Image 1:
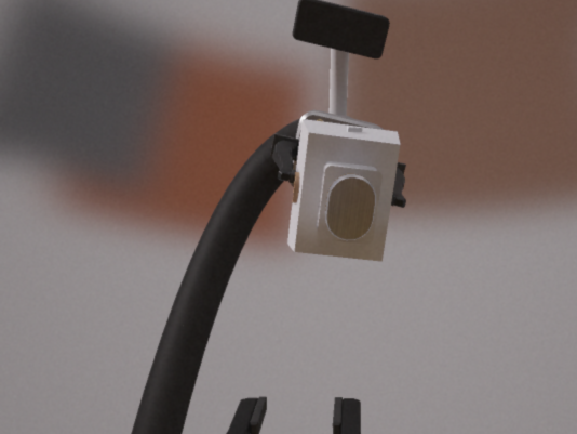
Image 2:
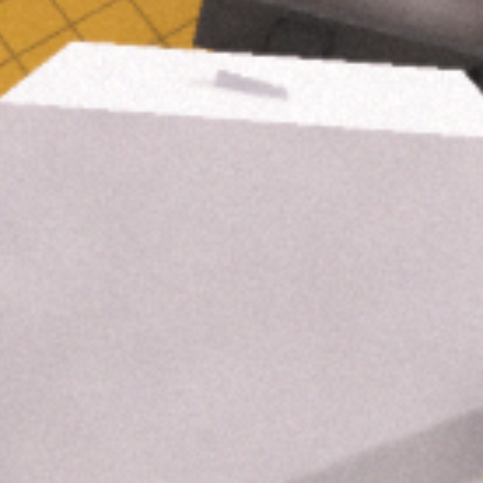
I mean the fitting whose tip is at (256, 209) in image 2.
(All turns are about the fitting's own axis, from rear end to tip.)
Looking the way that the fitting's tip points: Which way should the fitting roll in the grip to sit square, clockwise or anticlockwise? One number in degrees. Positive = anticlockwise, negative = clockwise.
5.6
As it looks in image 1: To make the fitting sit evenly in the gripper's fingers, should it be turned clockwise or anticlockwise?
Clockwise
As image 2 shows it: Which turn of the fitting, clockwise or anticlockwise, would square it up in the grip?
Anticlockwise
